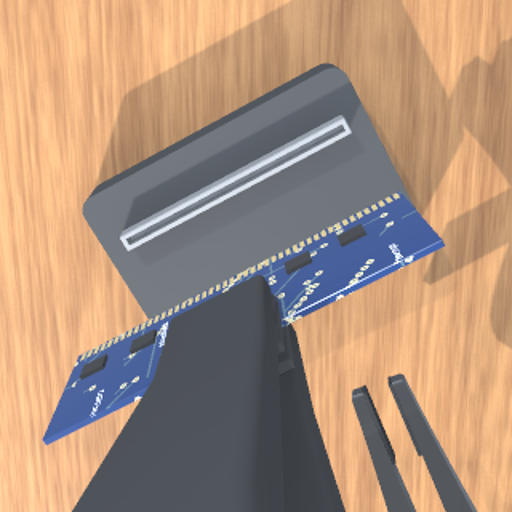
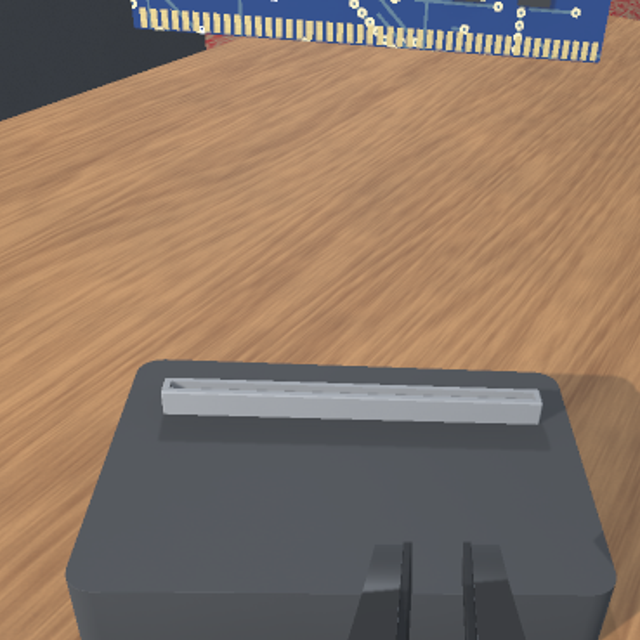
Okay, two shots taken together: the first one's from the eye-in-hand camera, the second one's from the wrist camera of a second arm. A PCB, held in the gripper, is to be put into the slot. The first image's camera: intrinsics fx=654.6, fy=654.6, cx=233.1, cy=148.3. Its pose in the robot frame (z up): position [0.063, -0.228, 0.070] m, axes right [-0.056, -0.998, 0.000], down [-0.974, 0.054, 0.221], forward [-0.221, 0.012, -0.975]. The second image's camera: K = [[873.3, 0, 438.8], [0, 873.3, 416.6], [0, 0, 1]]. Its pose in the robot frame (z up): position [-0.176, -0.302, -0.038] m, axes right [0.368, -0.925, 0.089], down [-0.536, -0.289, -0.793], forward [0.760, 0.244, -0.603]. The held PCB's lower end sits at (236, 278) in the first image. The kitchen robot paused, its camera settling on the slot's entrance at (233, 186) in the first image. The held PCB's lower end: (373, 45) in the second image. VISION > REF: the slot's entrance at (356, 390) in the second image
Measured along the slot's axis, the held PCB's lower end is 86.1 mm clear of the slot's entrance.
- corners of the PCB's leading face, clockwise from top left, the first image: (86, 351), (391, 195), (393, 200), (89, 356)
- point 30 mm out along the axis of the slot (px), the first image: (233, 210)
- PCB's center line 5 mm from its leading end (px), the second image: (374, 19)
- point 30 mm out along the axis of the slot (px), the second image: (360, 289)
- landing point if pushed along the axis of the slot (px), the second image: (359, 390)
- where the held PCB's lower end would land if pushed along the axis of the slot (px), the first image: (235, 185)
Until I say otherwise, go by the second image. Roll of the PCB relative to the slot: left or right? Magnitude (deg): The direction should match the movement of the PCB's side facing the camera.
0°
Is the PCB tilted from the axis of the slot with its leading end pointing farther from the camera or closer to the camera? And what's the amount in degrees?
0°
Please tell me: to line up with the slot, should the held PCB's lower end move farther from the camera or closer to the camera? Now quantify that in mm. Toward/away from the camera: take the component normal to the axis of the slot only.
0 mm
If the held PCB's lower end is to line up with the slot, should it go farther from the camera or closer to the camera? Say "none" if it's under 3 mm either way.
none
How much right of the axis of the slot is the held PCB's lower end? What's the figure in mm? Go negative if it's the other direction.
1
